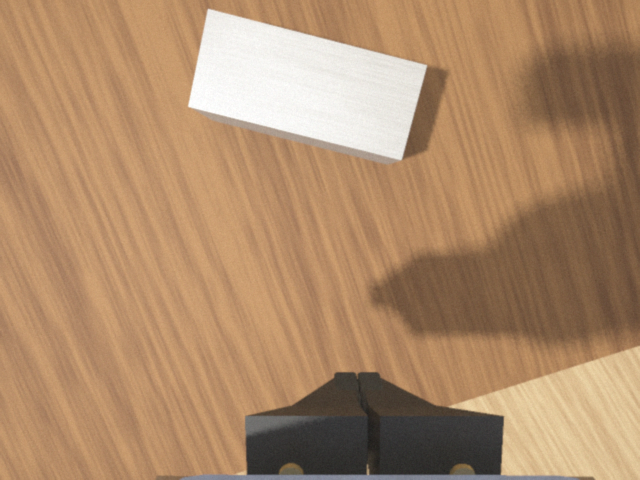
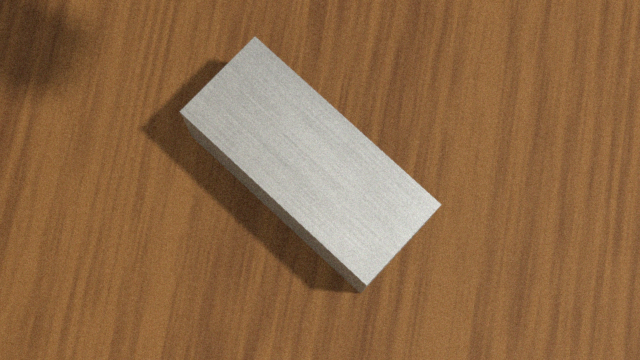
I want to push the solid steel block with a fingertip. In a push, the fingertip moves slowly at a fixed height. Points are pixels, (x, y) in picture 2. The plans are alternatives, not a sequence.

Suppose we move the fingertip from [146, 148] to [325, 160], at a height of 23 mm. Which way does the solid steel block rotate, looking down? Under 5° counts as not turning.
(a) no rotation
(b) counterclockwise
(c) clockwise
c

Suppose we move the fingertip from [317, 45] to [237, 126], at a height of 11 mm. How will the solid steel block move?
It slides, and turns counterclockwise by about 35° (seen from above).

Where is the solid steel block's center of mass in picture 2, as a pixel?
[309, 168]
